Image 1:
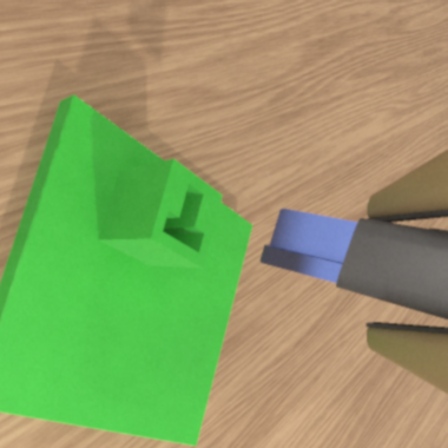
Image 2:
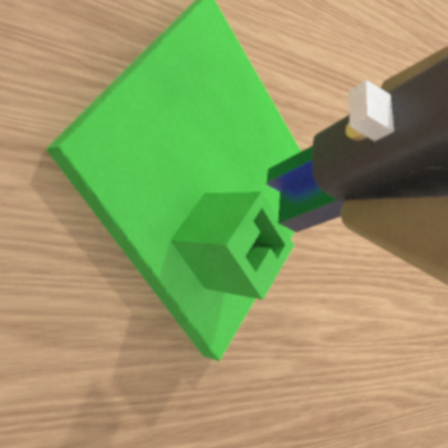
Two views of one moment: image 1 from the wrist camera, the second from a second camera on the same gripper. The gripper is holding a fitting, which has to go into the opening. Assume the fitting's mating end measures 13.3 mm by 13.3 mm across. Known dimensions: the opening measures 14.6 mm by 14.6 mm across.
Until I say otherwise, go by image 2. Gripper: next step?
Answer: Tilt the fitting's tail end 19° toward the bottom of the picture and 8° to the far side, pivoting on its tip. Turn it 19° clockwise, as seen from its tail end. Shift the fitting 10 mm toward the bottom of the picture and 11 mm to the far side. Then slide it straight in.
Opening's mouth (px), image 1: [189, 215]
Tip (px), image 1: [275, 235]
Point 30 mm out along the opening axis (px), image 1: [310, 206]
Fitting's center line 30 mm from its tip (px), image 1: [425, 269]
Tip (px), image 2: [287, 204]
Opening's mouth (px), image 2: [262, 245]
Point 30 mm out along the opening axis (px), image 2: [386, 255]
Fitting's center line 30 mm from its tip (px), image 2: [415, 149]
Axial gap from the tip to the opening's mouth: 15 mm
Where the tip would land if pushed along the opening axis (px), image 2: [235, 204]
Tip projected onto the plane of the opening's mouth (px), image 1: [224, 236]

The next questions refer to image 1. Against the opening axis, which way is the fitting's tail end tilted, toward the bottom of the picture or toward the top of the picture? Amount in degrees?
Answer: Down, 15°

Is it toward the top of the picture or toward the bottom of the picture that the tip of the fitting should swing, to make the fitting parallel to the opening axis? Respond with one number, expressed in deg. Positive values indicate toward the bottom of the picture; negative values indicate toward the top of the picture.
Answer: 15
